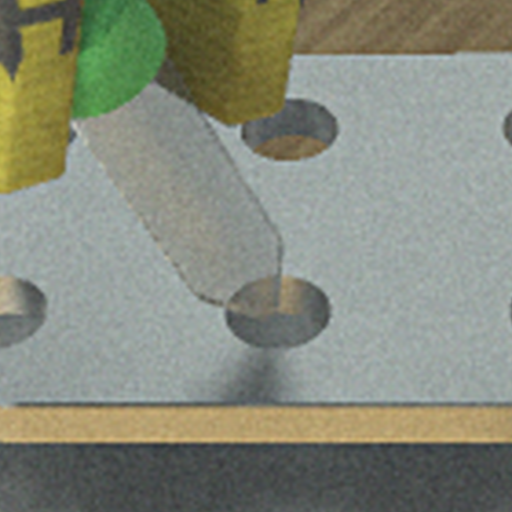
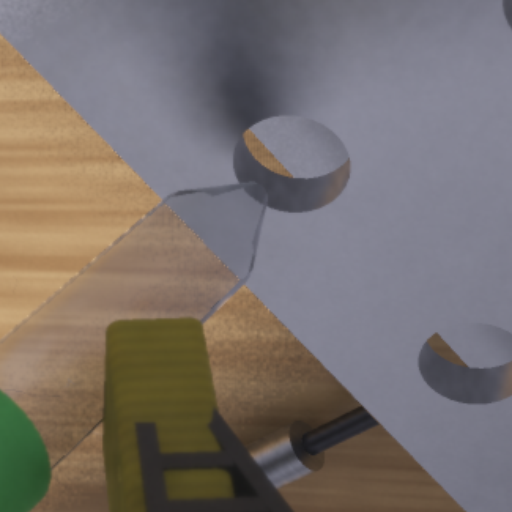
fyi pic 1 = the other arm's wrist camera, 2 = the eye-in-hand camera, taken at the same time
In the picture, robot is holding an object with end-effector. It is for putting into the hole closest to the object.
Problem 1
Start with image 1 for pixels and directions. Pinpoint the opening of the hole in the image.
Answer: (278, 312)

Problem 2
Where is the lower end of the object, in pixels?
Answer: (266, 309)

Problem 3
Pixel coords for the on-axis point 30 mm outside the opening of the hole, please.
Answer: (267, 137)

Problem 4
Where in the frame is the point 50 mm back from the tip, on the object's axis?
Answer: (112, 79)

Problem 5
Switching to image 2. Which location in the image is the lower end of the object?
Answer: (255, 194)

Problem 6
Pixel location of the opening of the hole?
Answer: (291, 165)

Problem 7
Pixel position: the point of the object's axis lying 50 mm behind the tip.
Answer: (7, 421)

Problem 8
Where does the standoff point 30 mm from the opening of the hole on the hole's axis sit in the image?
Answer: (250, 329)

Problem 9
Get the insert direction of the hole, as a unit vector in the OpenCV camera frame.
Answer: [0.25, -0.70, 0.67]

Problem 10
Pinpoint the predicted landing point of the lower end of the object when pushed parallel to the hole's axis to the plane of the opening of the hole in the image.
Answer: (261, 173)

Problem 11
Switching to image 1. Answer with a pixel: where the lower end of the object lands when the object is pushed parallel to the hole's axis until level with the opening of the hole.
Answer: (268, 332)

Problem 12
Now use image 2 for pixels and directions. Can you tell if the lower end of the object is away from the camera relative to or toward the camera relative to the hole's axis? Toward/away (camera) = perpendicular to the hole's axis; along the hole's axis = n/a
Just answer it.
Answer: away

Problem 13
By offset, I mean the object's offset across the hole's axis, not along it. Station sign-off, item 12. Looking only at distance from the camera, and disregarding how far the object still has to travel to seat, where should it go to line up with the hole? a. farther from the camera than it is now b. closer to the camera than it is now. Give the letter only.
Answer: b

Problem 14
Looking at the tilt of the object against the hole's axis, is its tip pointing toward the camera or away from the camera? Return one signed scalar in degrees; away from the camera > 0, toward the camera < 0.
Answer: 1

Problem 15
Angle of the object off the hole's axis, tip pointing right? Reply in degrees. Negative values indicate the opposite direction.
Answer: 21

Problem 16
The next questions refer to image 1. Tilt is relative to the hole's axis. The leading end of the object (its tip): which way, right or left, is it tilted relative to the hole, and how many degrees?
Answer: Right, 18°

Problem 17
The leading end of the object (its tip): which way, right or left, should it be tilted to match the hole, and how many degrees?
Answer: Left, 18°
